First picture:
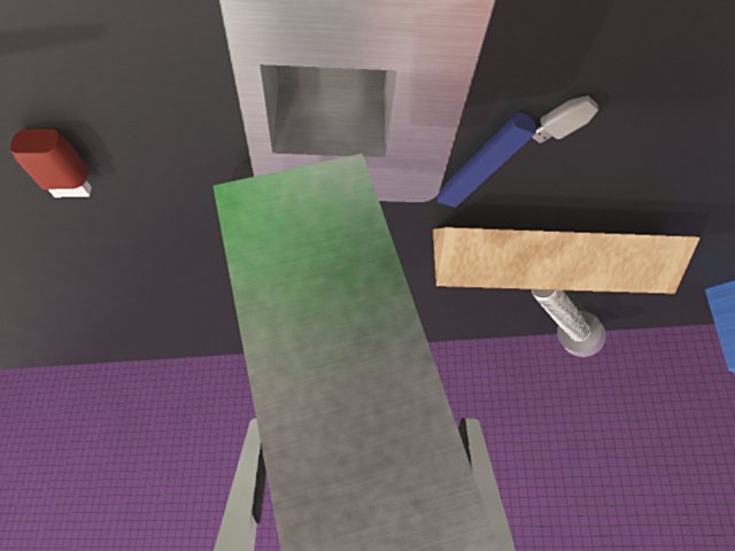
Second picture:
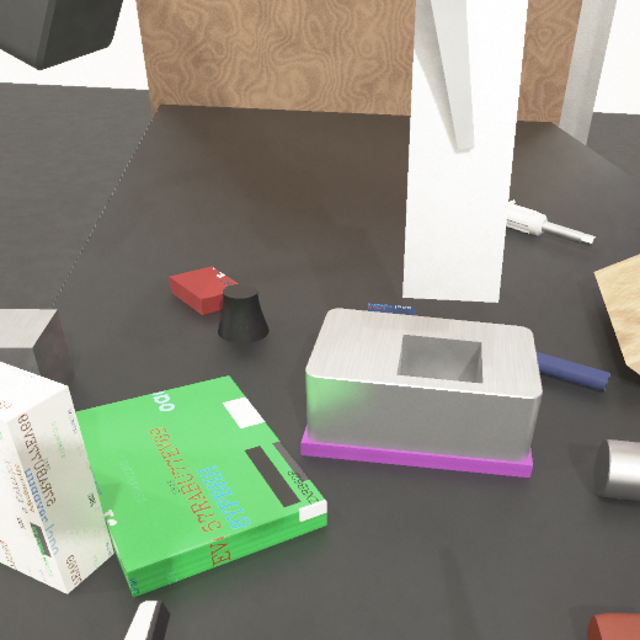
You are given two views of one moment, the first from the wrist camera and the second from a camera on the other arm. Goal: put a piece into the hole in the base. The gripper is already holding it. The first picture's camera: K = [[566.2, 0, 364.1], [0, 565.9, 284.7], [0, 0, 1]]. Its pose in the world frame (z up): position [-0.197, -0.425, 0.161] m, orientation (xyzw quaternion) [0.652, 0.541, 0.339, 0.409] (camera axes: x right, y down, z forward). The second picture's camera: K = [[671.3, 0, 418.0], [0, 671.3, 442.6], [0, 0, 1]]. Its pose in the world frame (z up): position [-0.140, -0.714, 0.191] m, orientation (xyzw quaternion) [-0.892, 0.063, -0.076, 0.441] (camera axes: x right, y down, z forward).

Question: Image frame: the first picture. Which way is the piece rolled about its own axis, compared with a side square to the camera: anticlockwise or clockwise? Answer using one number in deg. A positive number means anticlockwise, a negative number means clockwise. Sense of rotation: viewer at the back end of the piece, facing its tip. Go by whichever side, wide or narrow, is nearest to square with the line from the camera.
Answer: -2
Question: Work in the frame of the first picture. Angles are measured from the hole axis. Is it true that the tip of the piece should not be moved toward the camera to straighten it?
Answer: No
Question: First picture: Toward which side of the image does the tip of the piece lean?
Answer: Left
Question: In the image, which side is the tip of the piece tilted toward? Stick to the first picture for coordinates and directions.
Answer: Left
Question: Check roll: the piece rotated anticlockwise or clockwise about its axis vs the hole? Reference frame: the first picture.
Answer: anticlockwise
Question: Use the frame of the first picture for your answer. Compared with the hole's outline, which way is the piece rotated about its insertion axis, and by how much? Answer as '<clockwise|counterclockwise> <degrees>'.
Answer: counterclockwise 3
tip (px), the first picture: (297,212)
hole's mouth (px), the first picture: (328,115)
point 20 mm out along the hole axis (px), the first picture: (326,170)
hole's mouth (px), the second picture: (441,357)
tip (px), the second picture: (448,292)
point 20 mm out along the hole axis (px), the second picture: (445,317)
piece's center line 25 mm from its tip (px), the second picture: (452,228)
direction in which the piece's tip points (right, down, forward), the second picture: [-0.05, 0.93, 0.37]
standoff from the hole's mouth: 34.8 mm
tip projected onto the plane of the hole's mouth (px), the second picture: (439,366)
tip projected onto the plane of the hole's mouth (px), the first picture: (303,113)
